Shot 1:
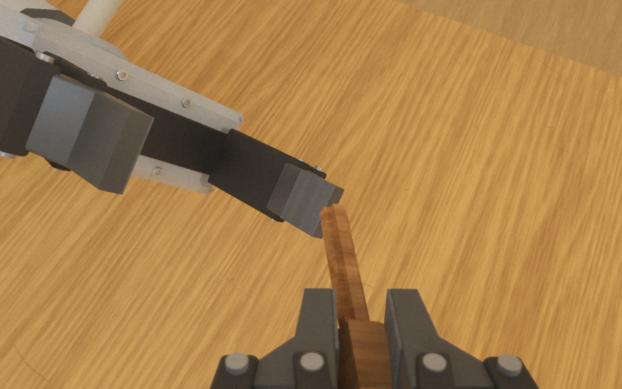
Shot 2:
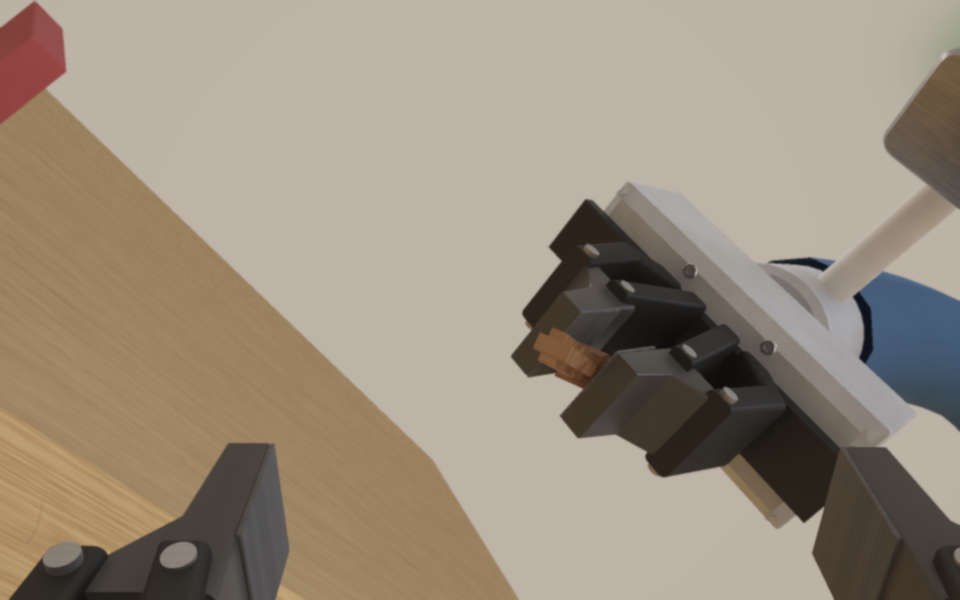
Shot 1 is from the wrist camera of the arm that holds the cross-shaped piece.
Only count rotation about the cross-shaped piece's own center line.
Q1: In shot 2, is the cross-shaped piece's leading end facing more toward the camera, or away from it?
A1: Toward
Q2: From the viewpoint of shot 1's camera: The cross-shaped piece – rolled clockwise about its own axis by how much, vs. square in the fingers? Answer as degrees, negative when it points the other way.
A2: +25
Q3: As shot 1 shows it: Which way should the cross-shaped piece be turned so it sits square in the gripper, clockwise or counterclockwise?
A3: Counterclockwise
